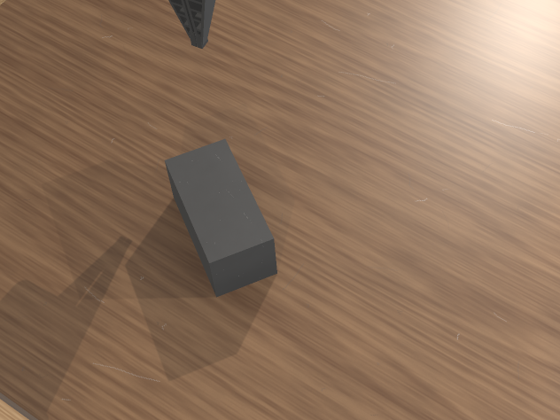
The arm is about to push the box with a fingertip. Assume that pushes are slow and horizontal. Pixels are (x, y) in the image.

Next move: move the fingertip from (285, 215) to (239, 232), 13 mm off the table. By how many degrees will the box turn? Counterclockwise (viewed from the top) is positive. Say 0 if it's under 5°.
-17
